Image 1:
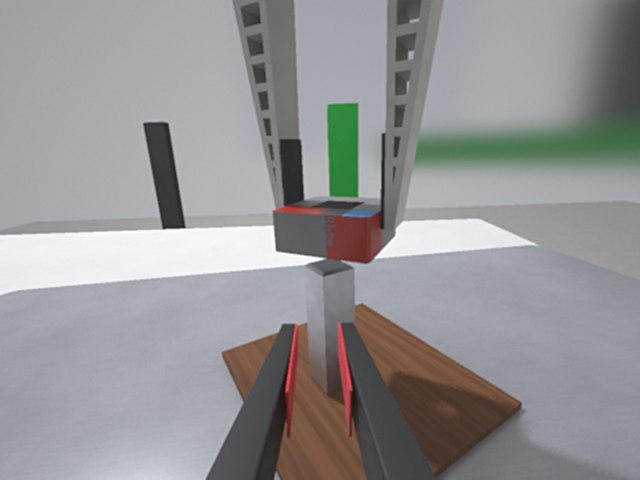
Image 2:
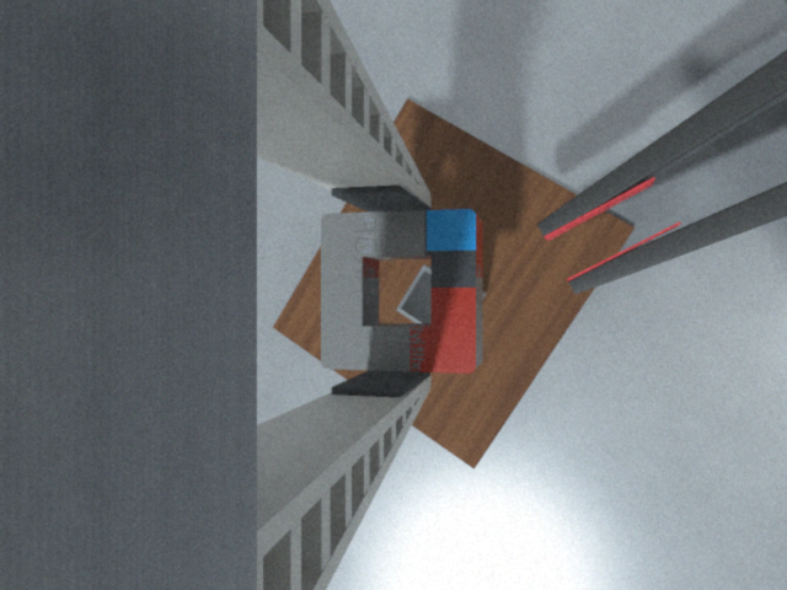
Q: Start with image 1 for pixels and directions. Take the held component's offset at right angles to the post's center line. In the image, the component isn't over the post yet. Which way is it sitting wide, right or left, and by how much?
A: Right, 5.3 mm

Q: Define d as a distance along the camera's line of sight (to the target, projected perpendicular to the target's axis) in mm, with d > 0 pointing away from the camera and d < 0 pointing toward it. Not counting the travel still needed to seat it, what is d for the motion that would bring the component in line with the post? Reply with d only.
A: -3.0

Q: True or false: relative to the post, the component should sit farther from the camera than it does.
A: False
